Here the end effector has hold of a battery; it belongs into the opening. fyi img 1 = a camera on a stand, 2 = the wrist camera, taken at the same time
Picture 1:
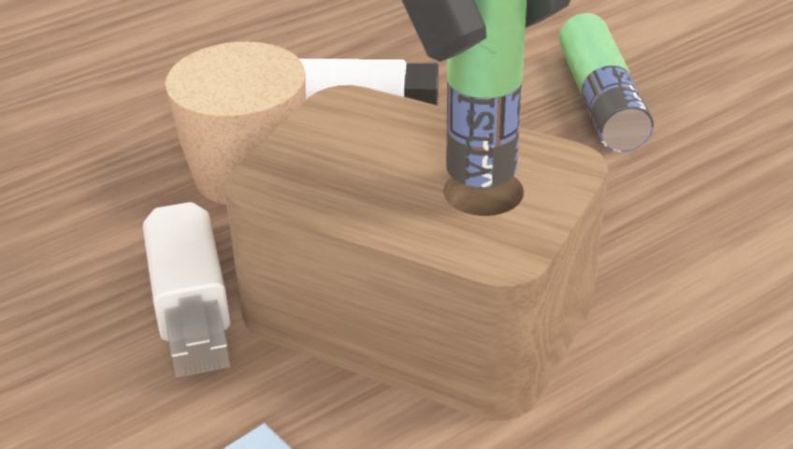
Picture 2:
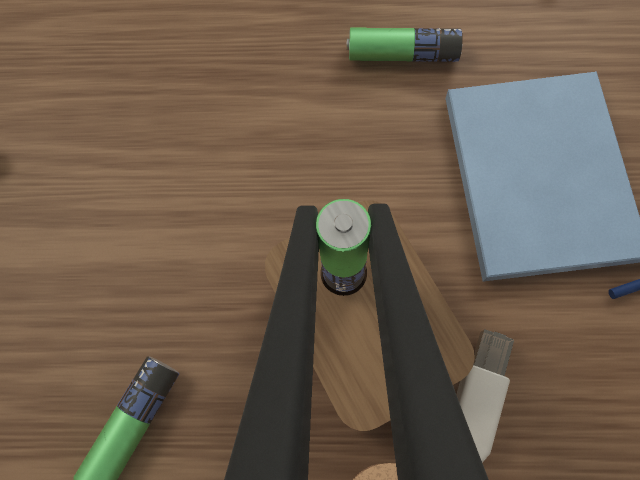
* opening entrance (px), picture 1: [483, 191]
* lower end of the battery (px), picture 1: [481, 167]
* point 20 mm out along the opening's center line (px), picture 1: [485, 108]
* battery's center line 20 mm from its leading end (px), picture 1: [484, 82]
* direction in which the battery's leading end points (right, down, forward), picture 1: [0.02, 0.78, 0.62]
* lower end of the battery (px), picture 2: [343, 271]
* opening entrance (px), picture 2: [343, 272]
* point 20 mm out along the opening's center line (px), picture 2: [343, 257]
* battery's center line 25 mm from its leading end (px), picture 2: [343, 251]
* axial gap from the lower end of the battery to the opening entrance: 5 mm
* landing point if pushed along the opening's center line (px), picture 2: [343, 275]
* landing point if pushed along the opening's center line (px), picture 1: [481, 189]
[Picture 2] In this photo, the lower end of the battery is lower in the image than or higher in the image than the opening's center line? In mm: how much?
1 mm lower
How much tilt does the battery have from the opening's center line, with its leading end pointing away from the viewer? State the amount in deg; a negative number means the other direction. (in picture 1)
+0.1
